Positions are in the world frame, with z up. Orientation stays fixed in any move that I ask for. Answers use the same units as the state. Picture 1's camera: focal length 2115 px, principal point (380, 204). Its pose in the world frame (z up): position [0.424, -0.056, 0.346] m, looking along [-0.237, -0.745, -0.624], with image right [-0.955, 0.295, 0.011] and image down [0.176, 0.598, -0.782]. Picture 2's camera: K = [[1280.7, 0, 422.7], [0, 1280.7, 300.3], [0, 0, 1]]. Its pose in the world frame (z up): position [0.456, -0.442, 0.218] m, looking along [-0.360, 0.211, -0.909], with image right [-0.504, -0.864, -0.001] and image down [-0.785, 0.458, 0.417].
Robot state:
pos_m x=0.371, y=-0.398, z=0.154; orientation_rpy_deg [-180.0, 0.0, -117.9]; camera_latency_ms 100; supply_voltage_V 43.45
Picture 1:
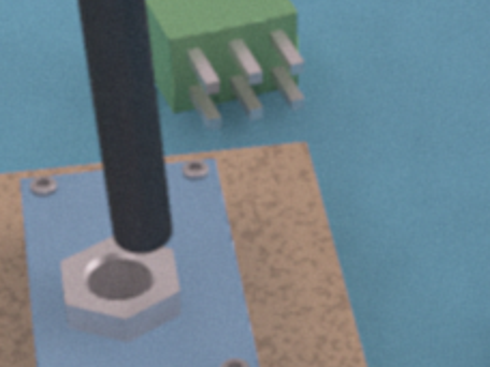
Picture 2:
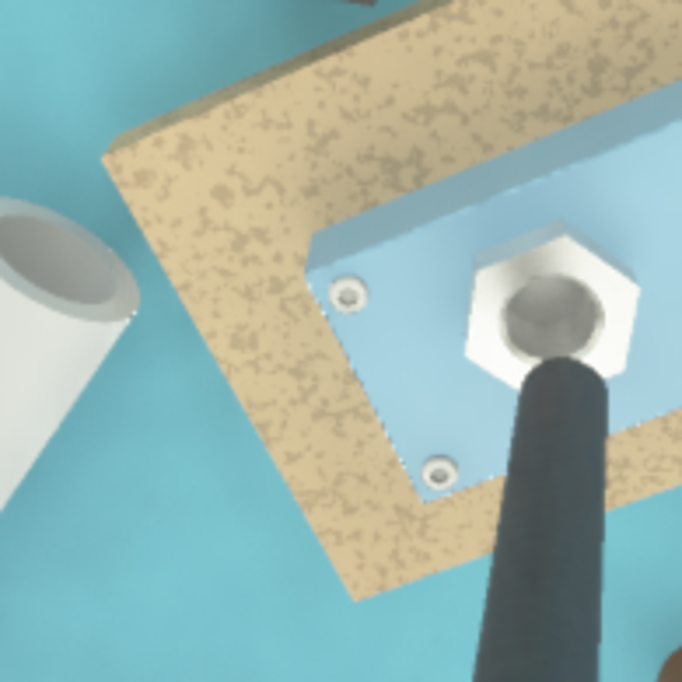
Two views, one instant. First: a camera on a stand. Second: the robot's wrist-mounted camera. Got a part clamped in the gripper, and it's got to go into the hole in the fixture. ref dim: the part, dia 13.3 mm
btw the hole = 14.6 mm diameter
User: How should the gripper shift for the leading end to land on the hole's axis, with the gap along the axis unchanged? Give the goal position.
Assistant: x=0.377, y=-0.400, z=0.154

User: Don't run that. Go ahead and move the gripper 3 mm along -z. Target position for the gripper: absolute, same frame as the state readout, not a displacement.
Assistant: x=0.371, y=-0.398, z=0.151

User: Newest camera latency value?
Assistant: 100 ms
